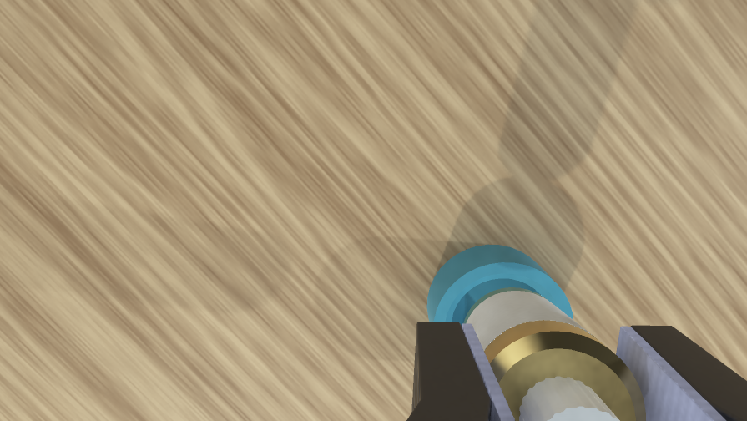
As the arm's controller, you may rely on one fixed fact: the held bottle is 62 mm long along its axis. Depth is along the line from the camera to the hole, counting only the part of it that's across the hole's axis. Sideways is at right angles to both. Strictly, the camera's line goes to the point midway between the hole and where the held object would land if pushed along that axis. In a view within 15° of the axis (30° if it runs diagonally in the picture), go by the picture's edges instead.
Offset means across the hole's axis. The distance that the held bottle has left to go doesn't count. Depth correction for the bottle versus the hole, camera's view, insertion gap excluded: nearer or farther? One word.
farther
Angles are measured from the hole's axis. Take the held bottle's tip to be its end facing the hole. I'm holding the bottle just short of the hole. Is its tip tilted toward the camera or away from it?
Away from the camera.
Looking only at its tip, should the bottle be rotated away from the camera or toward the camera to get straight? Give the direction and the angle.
Toward the camera, 13°
